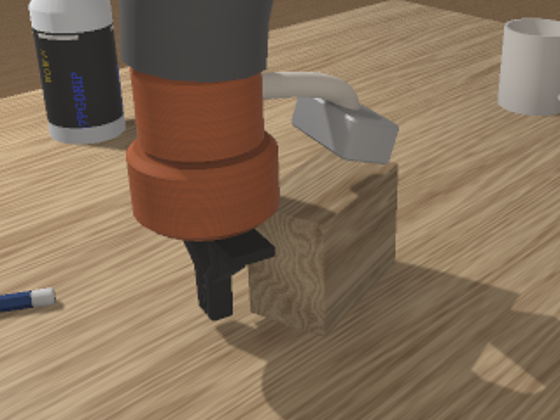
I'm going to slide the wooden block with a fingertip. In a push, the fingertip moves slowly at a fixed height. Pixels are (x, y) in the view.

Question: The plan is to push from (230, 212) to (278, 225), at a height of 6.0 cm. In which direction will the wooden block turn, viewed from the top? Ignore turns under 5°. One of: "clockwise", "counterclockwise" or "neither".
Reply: counterclockwise
